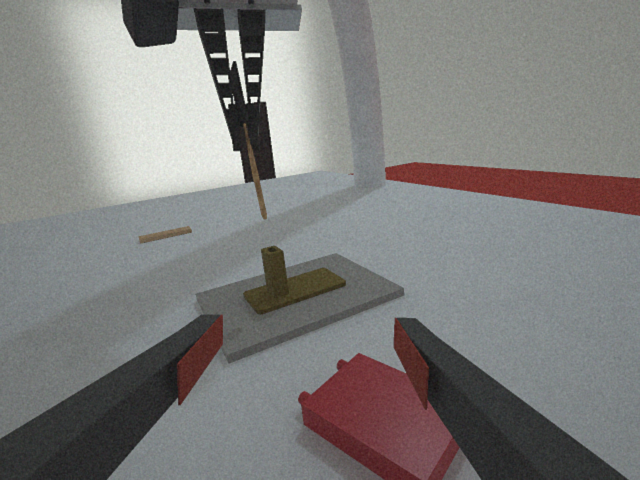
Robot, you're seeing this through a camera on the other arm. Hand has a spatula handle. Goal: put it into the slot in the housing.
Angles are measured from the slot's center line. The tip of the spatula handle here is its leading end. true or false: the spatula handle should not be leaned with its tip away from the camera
false

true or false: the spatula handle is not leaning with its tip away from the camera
true

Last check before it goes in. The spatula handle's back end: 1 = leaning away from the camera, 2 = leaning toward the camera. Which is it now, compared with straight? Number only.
1

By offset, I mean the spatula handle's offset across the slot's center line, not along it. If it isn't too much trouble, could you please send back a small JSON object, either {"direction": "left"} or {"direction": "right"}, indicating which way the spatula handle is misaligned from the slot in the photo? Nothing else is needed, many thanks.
{"direction": "left"}

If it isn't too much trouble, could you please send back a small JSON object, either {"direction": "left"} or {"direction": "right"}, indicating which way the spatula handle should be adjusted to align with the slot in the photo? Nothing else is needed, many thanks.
{"direction": "right"}

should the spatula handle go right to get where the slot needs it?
yes

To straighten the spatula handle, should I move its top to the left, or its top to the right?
Top to the right

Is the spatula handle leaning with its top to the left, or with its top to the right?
Top to the left
